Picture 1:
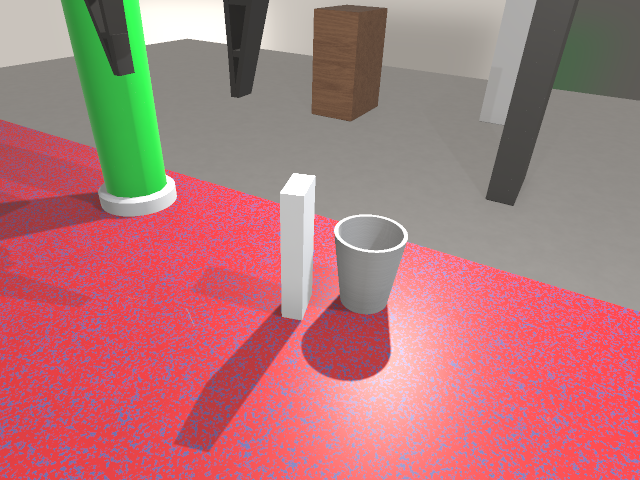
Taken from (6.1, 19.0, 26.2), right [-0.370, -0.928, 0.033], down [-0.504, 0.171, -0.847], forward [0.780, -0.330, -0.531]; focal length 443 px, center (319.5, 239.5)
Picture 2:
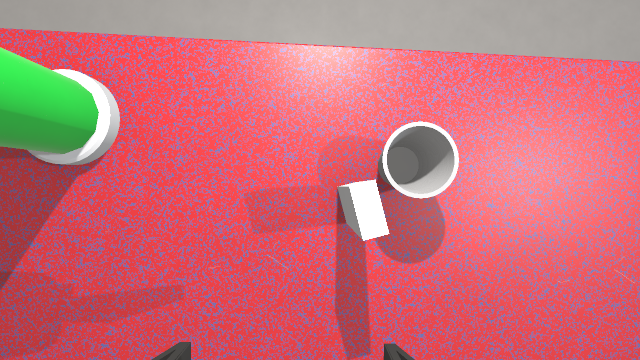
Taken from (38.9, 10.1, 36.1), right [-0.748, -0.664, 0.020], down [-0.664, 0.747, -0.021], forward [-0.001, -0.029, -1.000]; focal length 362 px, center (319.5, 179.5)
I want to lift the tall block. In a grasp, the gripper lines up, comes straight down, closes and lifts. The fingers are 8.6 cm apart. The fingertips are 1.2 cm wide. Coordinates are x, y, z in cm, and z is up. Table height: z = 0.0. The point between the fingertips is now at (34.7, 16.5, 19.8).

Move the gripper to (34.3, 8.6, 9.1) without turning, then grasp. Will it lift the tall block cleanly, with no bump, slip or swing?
Yes

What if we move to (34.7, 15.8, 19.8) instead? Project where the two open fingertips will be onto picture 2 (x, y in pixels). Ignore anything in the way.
(201, 344) and (393, 345)

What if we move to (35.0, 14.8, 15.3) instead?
(234, 292) and (384, 294)

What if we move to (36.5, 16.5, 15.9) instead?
(190, 301) and (345, 302)

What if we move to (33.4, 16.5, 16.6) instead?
(229, 345) and (390, 346)
